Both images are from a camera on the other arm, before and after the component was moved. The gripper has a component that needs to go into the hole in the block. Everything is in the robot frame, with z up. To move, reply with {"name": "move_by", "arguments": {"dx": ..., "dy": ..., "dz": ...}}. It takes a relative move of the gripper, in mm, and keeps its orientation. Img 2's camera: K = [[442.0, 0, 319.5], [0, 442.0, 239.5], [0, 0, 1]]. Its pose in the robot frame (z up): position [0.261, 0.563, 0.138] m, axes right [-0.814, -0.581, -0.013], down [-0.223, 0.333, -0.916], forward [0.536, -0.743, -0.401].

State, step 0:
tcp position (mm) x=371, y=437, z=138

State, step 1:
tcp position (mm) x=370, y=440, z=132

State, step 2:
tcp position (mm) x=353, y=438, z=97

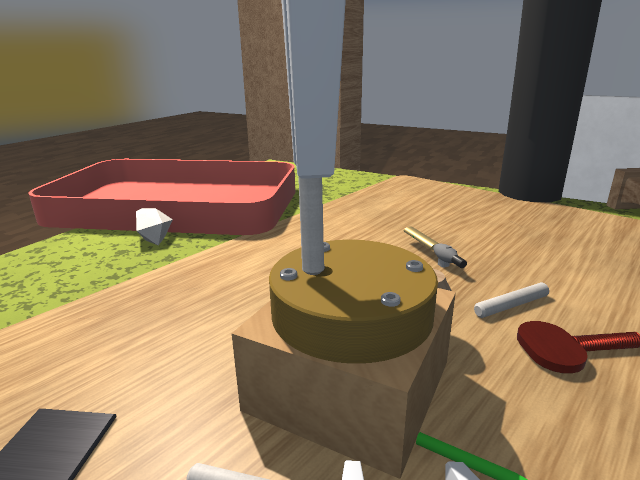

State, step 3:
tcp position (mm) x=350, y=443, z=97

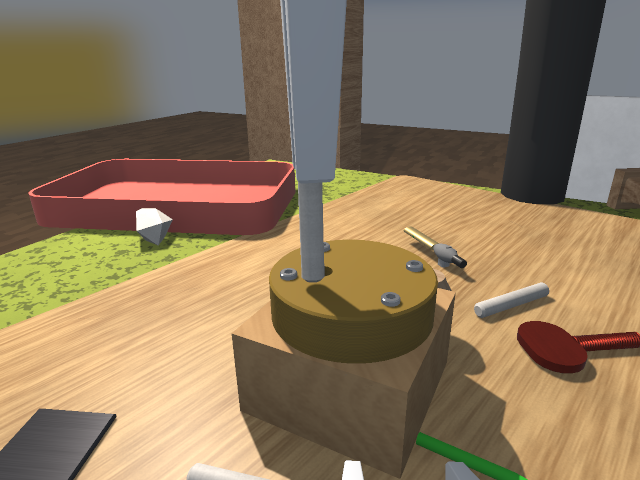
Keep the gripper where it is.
{"name": "move_by", "arguments": {"dx": 0, "dy": 0, "dz": 0}}
